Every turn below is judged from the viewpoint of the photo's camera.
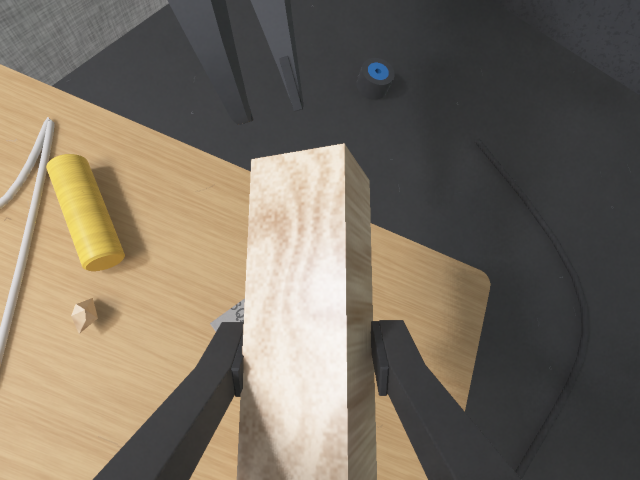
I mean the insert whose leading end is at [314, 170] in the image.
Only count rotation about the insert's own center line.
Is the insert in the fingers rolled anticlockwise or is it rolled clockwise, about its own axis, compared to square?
Anticlockwise

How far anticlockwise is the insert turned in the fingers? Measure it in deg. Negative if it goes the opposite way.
20
